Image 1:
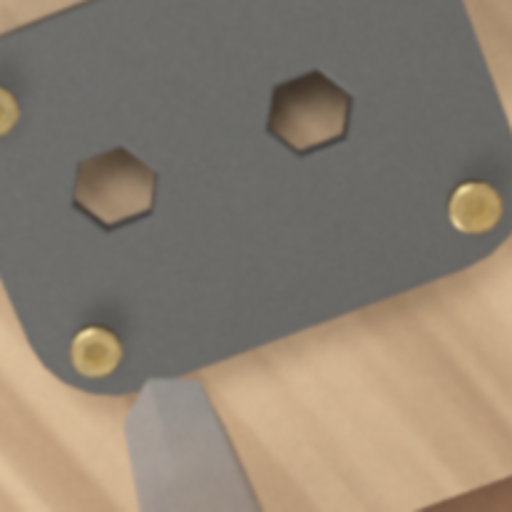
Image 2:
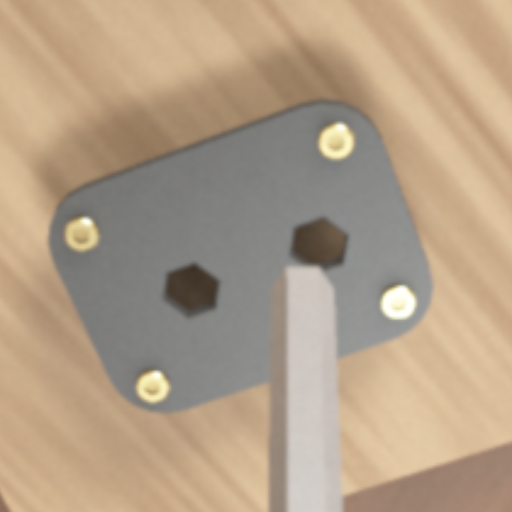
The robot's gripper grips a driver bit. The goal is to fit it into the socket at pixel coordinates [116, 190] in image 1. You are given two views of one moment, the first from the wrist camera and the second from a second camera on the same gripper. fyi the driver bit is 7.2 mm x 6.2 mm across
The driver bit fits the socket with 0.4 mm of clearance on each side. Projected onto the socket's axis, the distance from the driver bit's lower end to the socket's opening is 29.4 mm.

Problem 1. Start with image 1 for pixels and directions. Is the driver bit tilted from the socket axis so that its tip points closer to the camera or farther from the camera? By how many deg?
Farther, 14 degrees

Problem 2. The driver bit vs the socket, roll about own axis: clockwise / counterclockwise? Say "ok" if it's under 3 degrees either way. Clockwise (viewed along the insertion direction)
Clockwise

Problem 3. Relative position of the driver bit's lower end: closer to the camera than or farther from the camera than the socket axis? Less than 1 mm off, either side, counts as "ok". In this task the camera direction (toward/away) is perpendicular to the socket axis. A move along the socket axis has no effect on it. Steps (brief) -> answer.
Image 1: tip at (173, 423), socket at (116, 190)
Image 2: tip at (302, 286), socket at (318, 246)
Let g be the gap along the axis, d the offset away from image 1's camera, and s the offset to the right in image 1
s ≈ 1.2 mm
In image 1 it looks 16.6 mm out along the axis: 0.34 g + 0.94 d - 0.01 s = 16.6
In image 2 it looks 4.5 mm out along the axis: 0.37 g - 0.92 d + 0.1 s = 4.5
Solving: g = 29.4 mm, d = 7.1 mm
Answer: Farther

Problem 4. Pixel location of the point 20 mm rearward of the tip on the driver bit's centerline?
(200, 506)

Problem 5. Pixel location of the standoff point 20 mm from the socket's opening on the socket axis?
(130, 279)

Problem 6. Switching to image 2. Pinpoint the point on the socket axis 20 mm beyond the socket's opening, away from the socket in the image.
(320, 307)

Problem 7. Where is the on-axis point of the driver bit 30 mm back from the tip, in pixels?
(304, 471)

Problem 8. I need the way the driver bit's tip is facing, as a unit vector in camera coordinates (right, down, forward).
[0.02, -0.63, 0.78]

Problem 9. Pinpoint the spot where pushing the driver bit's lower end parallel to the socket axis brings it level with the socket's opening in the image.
(301, 197)

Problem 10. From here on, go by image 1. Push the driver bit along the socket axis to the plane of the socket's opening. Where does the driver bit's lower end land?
(142, 262)

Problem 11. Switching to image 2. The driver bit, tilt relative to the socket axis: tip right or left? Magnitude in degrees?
0 degrees
